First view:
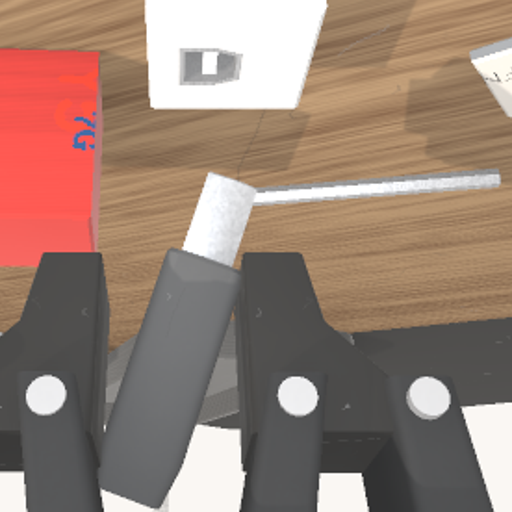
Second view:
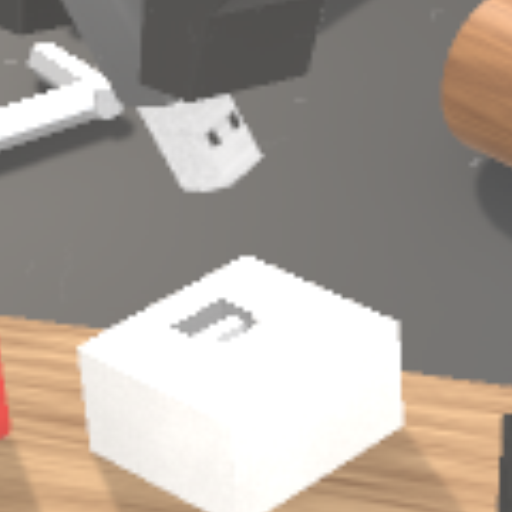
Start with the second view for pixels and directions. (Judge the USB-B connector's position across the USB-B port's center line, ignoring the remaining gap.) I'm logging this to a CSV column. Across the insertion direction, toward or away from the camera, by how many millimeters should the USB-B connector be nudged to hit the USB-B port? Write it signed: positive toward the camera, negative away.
-1.7

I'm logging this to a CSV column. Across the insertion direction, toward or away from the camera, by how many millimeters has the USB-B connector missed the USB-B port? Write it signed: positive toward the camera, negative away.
1.7

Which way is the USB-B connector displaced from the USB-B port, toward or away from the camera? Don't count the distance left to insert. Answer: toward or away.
toward

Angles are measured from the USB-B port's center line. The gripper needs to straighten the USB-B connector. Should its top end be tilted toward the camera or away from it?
toward

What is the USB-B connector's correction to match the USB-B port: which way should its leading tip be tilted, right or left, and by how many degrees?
Left, 23 degrees

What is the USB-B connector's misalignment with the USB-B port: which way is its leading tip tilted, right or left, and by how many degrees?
Right, 23 degrees

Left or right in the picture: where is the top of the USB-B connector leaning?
Left

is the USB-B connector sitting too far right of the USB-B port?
yes

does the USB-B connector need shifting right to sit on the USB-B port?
no
